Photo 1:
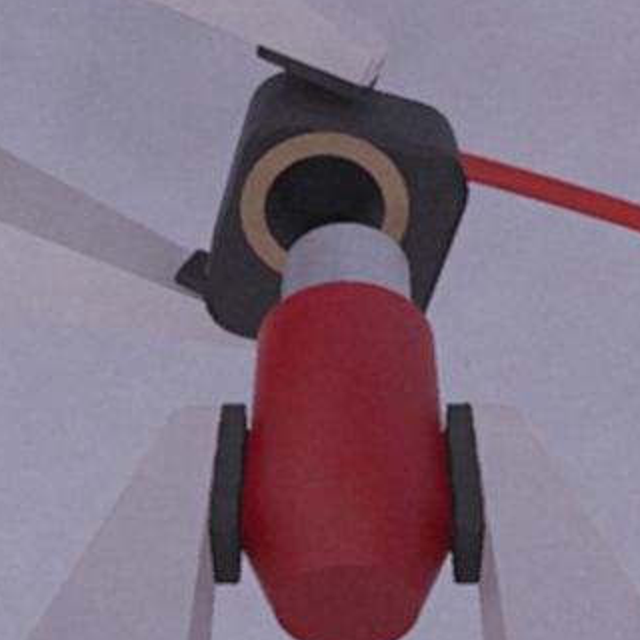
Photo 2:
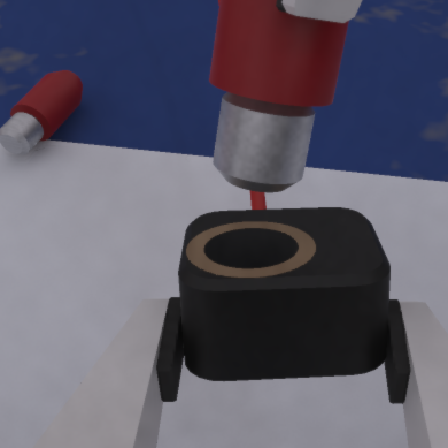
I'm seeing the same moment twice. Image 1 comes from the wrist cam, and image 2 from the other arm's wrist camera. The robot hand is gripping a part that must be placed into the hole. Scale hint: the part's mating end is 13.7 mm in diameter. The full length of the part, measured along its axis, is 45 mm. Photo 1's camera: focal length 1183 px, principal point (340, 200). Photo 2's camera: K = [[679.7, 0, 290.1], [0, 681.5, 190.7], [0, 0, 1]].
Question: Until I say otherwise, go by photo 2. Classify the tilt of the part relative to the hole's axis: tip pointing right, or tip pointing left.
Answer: left

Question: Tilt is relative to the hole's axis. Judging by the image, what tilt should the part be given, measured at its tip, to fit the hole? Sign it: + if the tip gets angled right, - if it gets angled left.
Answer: 11°

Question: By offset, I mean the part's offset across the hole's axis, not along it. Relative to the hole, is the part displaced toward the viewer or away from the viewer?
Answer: Away from the viewer

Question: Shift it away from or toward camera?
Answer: Toward

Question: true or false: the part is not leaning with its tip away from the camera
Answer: true

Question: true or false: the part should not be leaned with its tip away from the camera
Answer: false
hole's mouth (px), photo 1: (324, 210)
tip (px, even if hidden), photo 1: (345, 261)
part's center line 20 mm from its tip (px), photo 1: (346, 391)
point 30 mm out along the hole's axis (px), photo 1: (328, 348)
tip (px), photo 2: (255, 181)
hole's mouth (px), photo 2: (251, 247)
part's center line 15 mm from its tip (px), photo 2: (272, 83)
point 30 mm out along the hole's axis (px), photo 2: (245, 48)
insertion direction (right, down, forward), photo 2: [0.01, 0.94, 0.35]
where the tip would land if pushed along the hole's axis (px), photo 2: (257, 239)
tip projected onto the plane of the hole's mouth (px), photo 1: (343, 222)
